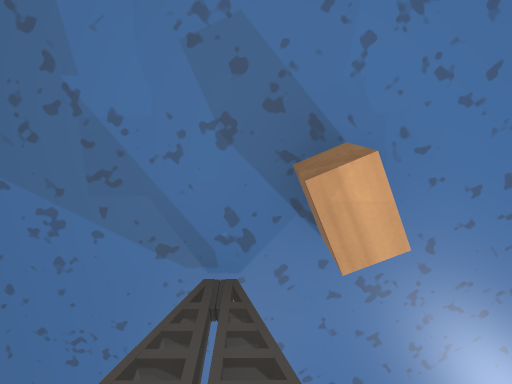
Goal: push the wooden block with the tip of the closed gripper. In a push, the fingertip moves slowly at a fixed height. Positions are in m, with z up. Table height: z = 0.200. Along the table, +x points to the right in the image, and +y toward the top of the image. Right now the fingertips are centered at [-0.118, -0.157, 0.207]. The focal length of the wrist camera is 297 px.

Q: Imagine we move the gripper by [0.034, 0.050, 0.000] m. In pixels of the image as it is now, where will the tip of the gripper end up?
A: [311, 159]

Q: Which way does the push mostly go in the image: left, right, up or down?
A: up

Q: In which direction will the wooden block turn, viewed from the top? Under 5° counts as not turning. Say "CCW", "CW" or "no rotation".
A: CW

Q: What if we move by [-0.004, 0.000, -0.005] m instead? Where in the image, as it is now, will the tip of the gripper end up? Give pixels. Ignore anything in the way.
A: [213, 279]

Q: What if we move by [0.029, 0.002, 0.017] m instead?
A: [300, 308]

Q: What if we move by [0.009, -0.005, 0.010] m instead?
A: [243, 313]

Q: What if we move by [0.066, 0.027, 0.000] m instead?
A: [395, 220]
